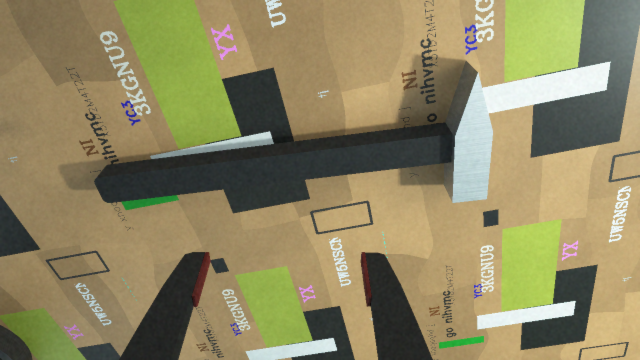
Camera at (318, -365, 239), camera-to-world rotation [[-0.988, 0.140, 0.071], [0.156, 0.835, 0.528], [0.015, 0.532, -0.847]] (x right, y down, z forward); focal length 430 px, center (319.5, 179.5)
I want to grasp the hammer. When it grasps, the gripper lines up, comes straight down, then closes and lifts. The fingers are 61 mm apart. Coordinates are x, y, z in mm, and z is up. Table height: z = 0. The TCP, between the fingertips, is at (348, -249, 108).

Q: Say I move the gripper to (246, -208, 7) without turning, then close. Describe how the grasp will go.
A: It's held firmly, and lifts cleanly.
